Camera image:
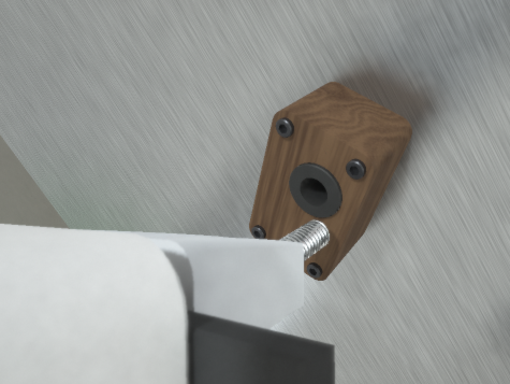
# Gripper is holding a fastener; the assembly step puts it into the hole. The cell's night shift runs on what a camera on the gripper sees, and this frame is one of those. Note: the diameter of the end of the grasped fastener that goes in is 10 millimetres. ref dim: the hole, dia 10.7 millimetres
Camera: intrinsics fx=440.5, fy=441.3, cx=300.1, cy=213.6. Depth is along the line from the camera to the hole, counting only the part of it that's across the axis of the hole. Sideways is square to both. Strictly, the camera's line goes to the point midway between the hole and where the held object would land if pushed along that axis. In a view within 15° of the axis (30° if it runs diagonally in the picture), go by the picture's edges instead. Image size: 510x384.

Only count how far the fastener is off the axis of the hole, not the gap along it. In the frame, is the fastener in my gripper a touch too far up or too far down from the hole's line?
down
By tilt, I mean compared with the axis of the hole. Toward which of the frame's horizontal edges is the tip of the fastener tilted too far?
Toward the bottom edge
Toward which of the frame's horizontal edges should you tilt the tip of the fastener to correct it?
Toward the top edge
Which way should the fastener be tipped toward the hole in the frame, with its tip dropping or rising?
rising
